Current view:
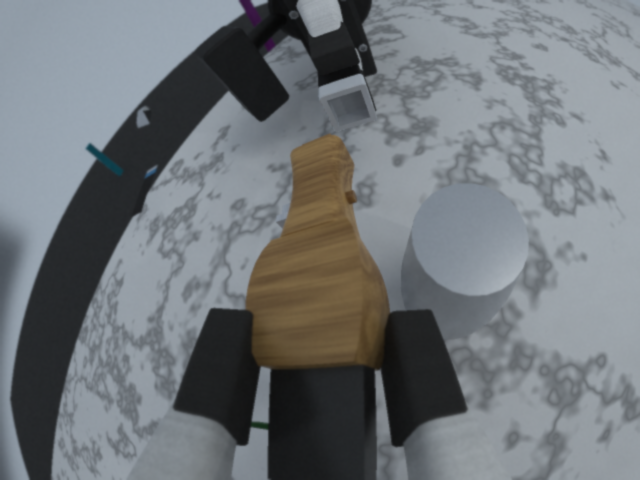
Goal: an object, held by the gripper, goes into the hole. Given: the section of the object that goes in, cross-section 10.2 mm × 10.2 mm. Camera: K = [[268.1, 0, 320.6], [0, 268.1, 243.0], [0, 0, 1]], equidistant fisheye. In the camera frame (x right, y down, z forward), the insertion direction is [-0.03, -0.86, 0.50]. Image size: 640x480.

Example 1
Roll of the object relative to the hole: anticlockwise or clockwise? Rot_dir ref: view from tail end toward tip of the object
Anticlockwise
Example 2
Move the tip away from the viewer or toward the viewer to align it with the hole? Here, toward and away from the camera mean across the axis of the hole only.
Toward
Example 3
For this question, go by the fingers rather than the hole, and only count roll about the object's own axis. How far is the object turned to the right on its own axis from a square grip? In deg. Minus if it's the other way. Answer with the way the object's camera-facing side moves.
-26.4
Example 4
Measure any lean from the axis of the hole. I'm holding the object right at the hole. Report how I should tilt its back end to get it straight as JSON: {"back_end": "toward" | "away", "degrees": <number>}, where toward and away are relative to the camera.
{"back_end": "away", "degrees": 4.4}
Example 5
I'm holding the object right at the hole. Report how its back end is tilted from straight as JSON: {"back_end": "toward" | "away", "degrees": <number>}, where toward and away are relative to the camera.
{"back_end": "toward", "degrees": 4.4}
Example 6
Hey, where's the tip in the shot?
(322, 149)
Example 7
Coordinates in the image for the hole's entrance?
(349, 108)
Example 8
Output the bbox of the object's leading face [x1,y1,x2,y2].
[303, 133, 341, 164]
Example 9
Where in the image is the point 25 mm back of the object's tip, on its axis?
(322, 203)
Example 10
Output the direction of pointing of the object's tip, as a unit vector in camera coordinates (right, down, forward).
[0.01, -0.83, 0.56]
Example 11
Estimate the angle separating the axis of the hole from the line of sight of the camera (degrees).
31.8
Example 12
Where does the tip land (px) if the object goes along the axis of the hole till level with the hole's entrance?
(322, 133)
